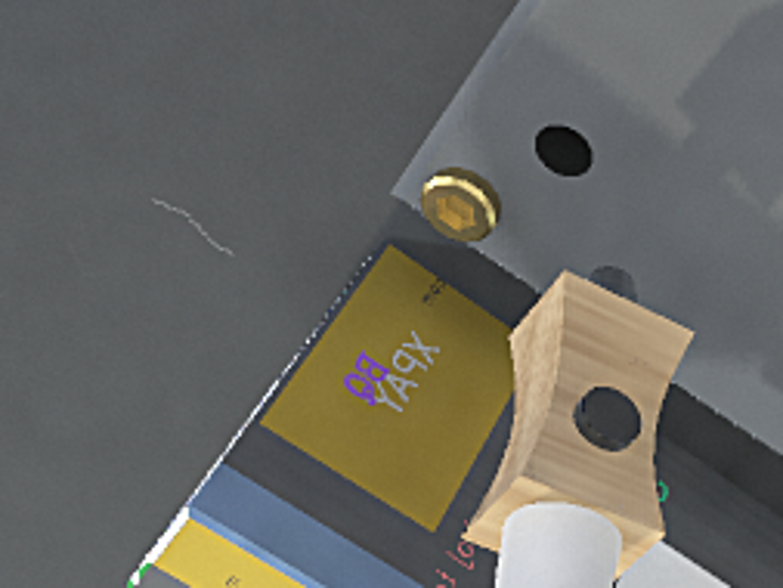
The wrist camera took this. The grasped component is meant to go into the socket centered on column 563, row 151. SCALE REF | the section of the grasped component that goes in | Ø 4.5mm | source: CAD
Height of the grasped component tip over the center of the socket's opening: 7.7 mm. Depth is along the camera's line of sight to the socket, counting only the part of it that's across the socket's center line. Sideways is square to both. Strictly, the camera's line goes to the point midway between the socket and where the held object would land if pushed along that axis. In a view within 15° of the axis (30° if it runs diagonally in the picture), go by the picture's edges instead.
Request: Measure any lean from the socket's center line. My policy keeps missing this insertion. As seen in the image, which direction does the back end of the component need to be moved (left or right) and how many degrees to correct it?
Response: Left, 12.5 degrees

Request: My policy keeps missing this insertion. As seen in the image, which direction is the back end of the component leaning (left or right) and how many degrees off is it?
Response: Right, 12.5 degrees

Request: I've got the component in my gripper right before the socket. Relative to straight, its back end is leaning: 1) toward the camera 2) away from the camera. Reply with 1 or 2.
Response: 2

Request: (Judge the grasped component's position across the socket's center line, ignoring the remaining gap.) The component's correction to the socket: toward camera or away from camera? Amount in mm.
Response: Toward camera, 3.4 mm.

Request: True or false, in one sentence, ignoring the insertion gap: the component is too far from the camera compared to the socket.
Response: True, it is too far from the camera.

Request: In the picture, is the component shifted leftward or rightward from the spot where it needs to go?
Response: It's shifted rightward.

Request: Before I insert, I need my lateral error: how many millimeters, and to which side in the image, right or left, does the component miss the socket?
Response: 8.8 mm, right
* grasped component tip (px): [611, 282]
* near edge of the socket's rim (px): [575, 130]
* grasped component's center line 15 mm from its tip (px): [585, 419]
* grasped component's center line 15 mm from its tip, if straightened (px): [552, 393]
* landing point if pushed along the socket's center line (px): [638, 231]
